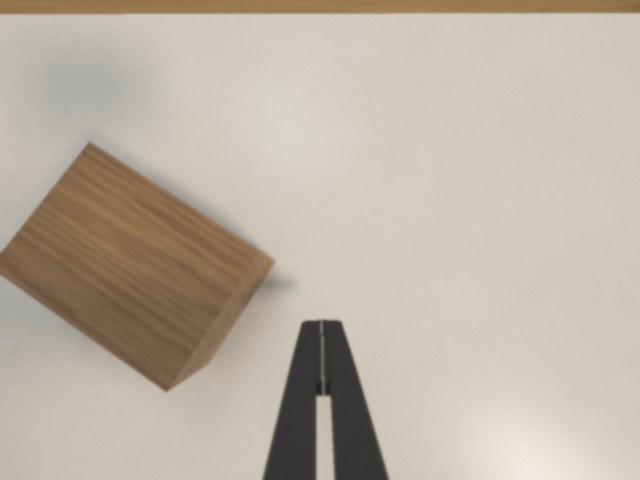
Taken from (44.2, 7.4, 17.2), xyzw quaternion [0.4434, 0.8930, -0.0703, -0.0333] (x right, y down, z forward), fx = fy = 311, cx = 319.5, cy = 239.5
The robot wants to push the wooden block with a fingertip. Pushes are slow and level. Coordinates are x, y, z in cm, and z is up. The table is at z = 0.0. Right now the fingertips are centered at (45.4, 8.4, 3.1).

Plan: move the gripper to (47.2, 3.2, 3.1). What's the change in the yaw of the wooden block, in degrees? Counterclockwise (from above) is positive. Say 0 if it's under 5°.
0

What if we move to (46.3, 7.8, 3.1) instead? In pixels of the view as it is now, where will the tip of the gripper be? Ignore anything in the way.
(300, 333)
